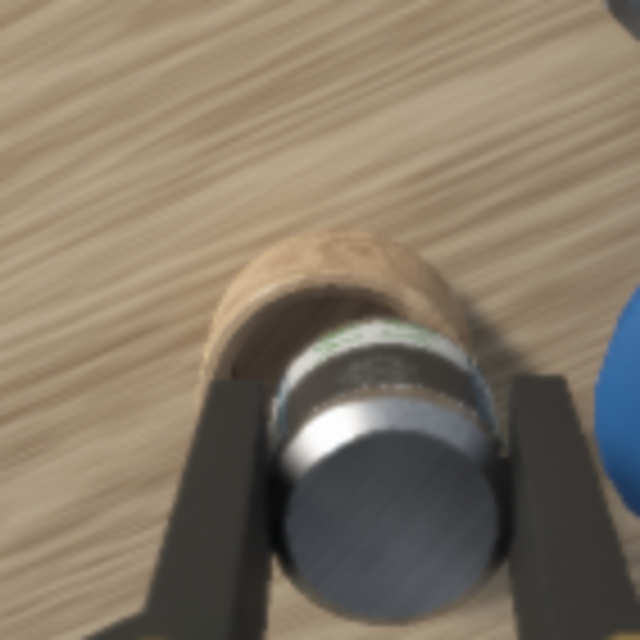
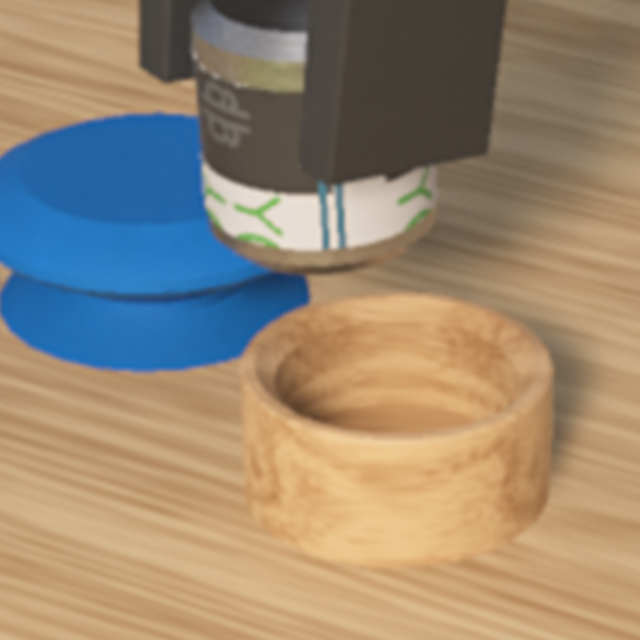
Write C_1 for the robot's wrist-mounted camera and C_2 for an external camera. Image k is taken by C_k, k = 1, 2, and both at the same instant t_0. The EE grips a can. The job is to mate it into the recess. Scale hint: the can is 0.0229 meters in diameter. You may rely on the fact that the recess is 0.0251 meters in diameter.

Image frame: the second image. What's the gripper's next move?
Swing the can's back end 2° right, pivoting on its leading end. Shift the can 7.2 mm right and 1.2 mm to the near side. Then push it straight in.
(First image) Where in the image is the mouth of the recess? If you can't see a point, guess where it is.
(337, 405)
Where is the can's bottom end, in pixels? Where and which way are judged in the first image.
(382, 415)
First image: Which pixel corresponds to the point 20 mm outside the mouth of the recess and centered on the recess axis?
(333, 486)
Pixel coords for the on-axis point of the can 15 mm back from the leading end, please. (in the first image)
(388, 477)
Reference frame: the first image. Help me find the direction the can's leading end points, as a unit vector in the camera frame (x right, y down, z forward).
[-0.03, -0.41, 0.91]
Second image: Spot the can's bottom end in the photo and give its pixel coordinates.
(324, 231)
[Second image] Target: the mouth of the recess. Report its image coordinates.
(396, 362)
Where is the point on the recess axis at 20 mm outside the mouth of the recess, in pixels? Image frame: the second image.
(395, 185)
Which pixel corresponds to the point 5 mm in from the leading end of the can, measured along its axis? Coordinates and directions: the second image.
(321, 186)
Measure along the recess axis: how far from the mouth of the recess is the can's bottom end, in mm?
14.3 mm
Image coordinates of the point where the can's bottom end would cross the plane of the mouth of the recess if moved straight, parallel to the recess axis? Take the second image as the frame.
(326, 357)
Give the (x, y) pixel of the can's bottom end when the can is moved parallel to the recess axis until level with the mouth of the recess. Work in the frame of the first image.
(382, 362)
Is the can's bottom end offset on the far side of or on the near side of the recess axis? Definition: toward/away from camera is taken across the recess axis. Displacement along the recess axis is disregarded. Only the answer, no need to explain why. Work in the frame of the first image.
Near side
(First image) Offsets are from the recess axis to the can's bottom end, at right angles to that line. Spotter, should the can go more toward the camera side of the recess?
No
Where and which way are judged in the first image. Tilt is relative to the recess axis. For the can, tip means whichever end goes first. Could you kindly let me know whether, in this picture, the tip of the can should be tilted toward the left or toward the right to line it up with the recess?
The tip should be tilted toward the right.
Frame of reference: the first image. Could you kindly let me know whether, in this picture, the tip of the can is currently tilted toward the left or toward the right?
The tip is tilted toward the left.
